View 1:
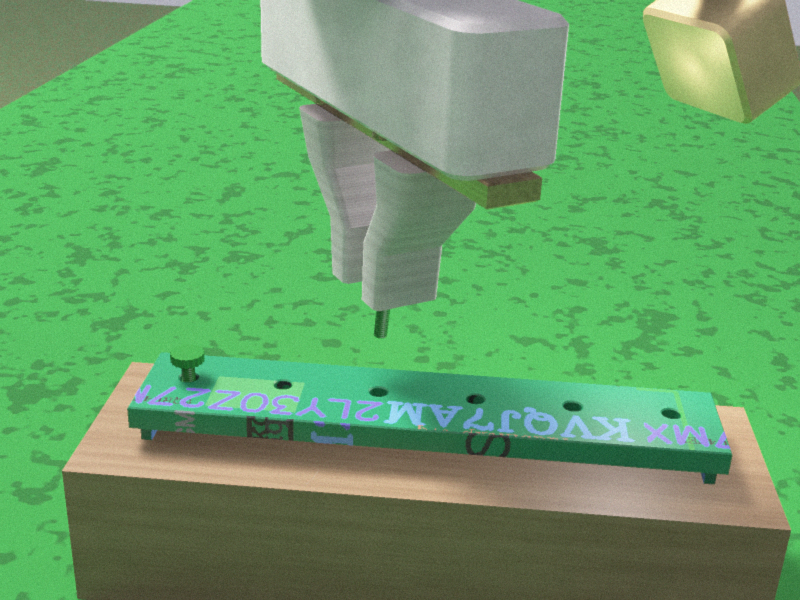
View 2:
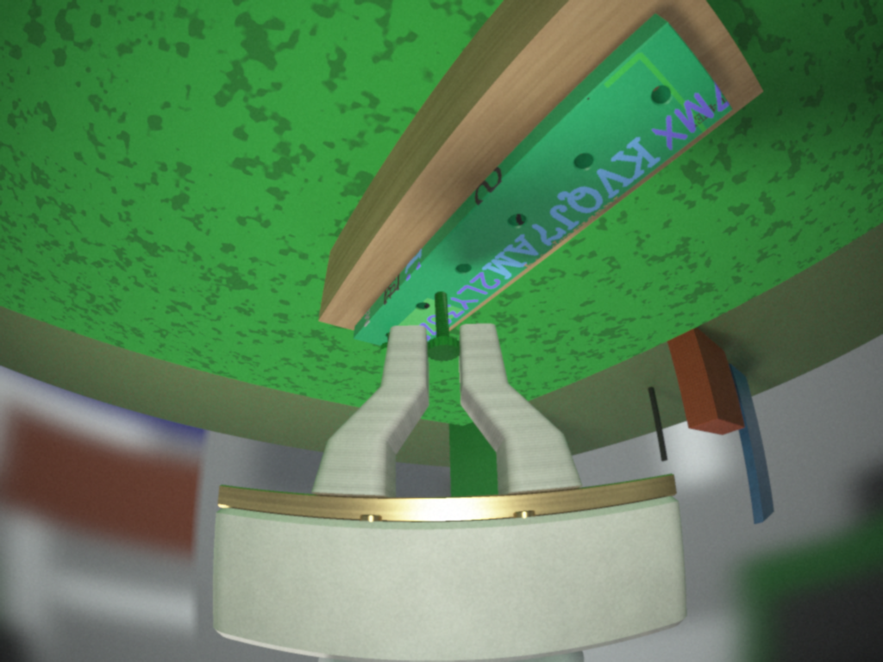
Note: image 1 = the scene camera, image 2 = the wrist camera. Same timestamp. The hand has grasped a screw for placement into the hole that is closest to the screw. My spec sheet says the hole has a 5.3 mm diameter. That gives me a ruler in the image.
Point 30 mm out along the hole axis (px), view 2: (469,350)

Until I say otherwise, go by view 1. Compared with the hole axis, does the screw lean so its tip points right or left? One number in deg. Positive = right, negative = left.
-4

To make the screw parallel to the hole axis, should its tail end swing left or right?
Left
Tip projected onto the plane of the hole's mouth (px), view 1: (379,375)

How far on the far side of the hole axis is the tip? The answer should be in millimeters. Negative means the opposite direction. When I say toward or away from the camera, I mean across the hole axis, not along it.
9

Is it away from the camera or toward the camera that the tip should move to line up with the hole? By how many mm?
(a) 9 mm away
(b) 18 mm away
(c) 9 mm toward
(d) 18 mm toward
c
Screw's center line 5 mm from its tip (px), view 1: (382,320)
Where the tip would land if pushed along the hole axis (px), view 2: (439,261)
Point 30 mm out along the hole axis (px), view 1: (381,295)
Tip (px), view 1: (380,335)
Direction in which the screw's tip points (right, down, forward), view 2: [-0.04, -0.84, 0.54]
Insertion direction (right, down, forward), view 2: [-0.02, -0.88, 0.48]
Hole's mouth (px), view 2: (464,269)
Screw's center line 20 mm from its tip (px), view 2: (443,351)
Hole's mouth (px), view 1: (378,391)
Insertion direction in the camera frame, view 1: [-0.04, 0.90, 0.43]
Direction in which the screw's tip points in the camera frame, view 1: [-0.11, 0.90, 0.42]
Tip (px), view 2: (440,294)

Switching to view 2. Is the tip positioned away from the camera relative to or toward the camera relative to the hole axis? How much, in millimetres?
Toward, 5 mm
